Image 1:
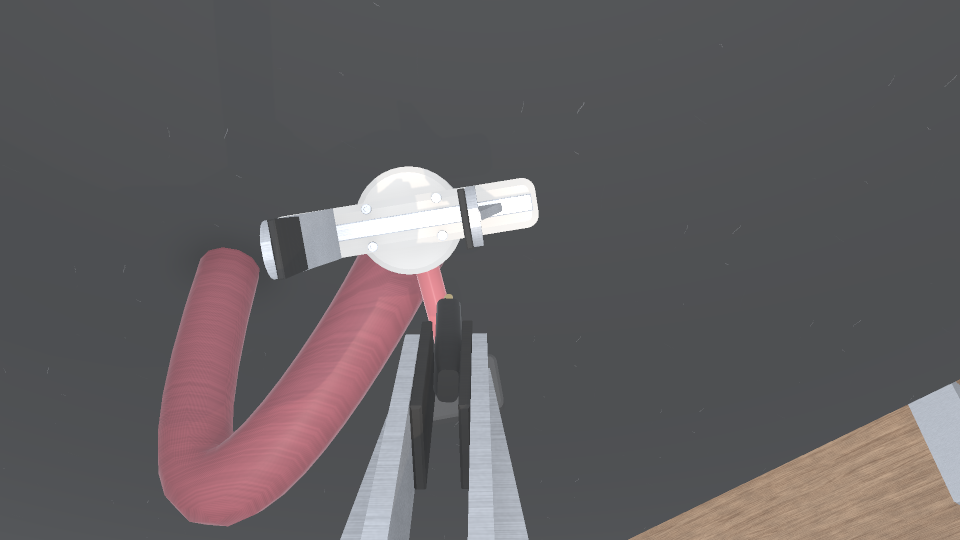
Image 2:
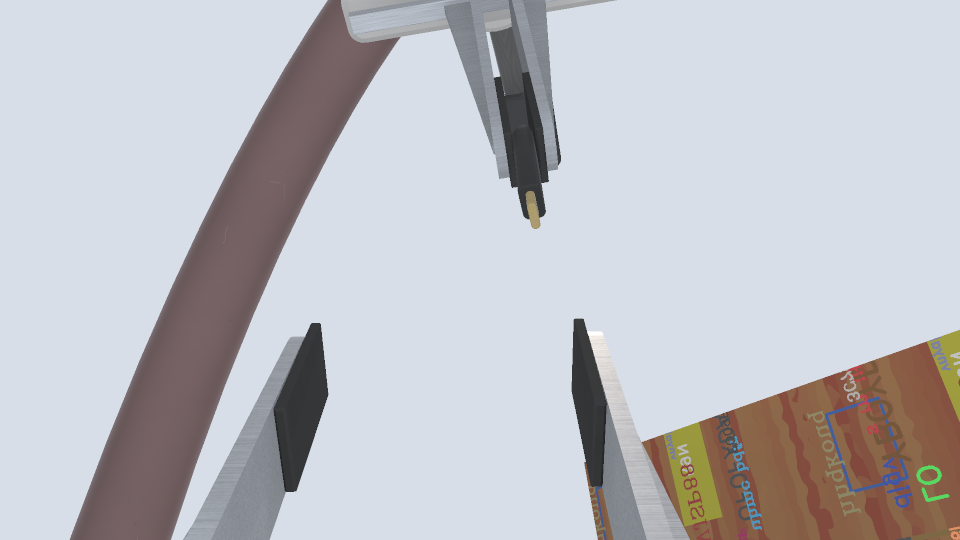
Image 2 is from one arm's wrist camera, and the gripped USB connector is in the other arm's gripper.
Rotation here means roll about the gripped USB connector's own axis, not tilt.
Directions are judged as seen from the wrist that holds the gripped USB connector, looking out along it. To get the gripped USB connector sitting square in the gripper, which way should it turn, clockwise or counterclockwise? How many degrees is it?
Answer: counterclockwise, 4°
